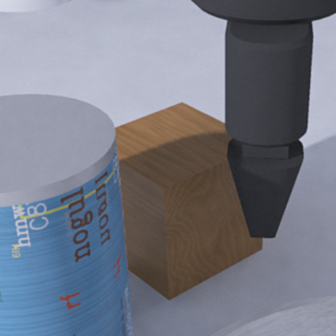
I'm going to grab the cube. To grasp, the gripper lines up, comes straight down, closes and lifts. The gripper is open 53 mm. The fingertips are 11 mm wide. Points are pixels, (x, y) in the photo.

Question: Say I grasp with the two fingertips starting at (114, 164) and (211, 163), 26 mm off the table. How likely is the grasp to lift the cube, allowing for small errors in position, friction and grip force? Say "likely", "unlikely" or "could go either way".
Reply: unlikely
